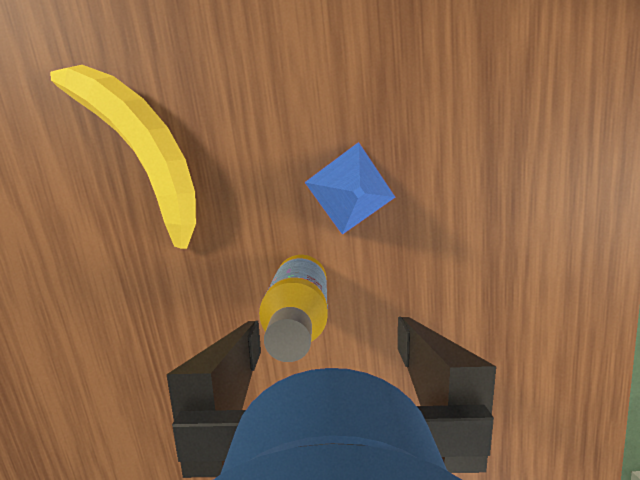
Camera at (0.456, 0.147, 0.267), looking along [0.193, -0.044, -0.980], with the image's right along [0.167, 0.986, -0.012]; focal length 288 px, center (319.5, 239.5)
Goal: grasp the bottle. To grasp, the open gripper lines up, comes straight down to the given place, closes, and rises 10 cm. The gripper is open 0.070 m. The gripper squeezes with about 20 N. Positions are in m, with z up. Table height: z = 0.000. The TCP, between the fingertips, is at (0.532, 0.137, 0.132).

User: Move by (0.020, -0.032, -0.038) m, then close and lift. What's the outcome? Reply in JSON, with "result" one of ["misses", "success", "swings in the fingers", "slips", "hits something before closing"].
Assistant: {"result": "success"}

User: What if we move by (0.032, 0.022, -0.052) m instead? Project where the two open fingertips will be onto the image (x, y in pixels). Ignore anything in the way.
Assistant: (315, 333) and (415, 330)

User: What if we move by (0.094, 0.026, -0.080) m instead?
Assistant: (334, 382) and (417, 380)
